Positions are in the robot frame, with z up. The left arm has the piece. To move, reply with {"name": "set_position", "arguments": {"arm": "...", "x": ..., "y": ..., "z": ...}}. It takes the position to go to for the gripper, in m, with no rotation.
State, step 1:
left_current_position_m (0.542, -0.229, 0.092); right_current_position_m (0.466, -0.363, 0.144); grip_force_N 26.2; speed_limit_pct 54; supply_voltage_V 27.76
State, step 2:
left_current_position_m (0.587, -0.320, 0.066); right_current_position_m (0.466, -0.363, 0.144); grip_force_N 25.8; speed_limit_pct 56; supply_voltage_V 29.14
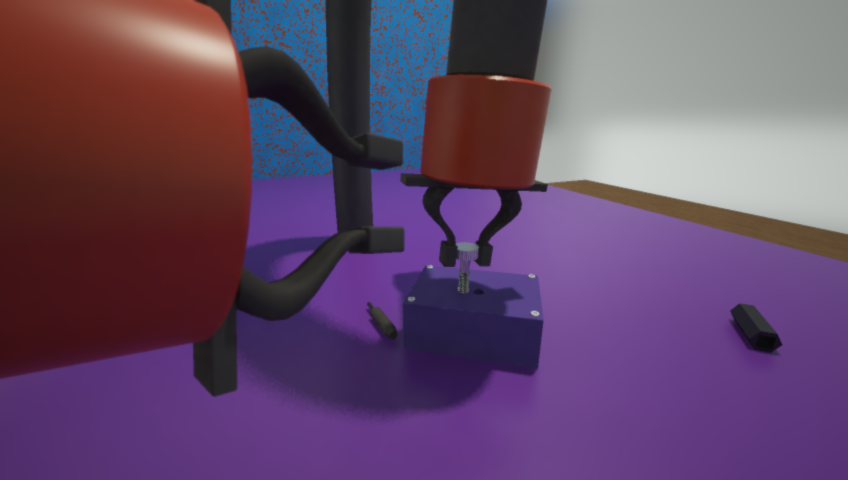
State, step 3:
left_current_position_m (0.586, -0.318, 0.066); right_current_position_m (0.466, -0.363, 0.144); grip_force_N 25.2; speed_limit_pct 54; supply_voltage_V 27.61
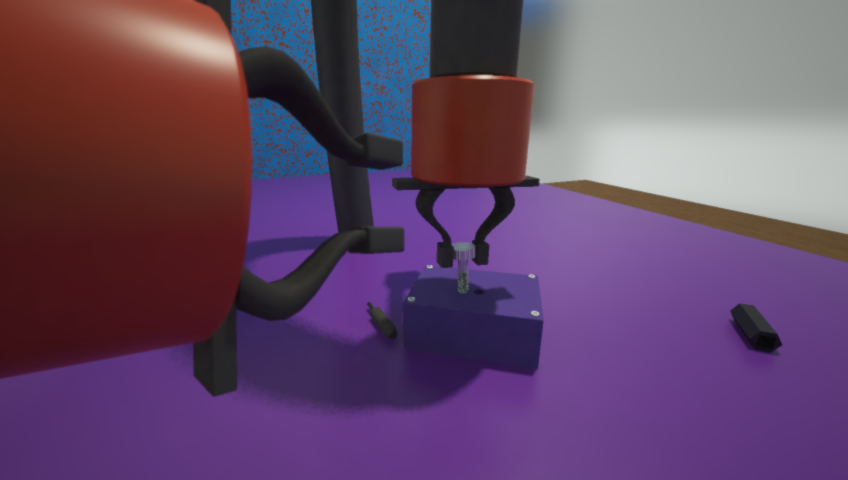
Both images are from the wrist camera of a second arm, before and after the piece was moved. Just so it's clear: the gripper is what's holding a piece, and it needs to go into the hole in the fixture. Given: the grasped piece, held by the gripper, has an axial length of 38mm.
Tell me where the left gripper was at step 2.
(0.587, -0.320, 0.066)
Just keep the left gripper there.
{"name": "set_position", "arguments": {"arm": "left", "x": 0.586, "y": -0.318, "z": 0.066}}
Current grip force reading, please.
25.2 N
